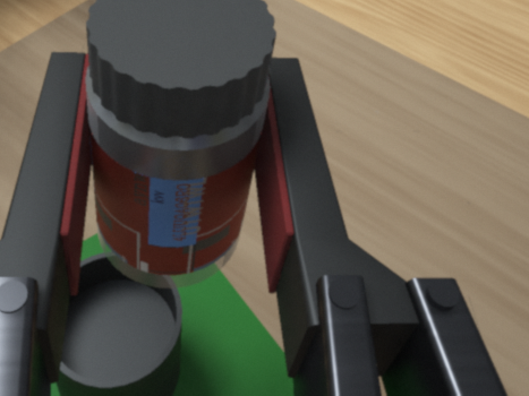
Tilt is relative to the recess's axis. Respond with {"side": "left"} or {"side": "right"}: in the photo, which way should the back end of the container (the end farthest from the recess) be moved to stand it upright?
{"side": "left"}
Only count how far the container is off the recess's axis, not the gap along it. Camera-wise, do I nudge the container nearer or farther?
farther
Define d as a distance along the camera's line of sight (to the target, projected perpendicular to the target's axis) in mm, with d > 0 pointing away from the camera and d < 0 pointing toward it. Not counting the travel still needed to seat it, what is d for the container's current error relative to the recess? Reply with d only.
-2.9
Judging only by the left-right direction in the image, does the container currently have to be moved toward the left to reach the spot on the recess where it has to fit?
Yes
